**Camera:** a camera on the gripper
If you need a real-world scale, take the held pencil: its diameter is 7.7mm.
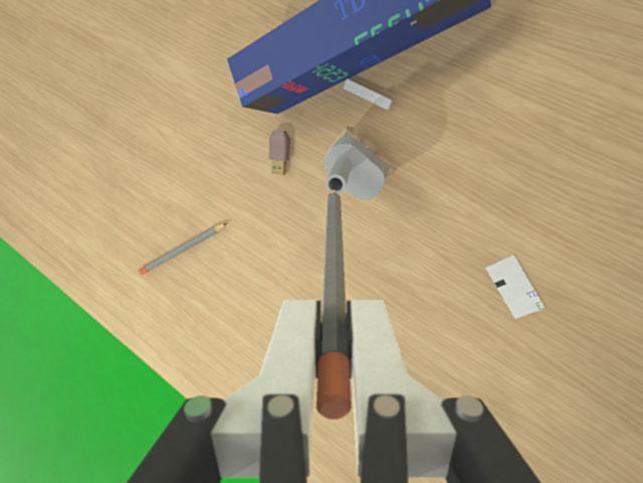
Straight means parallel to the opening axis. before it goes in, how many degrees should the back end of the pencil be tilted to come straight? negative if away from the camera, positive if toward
-4°
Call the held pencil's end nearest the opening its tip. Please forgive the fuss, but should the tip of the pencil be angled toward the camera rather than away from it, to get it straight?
Yes
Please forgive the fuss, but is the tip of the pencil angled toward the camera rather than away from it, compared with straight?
No
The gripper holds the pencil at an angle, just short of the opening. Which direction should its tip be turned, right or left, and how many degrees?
Right, 7 degrees
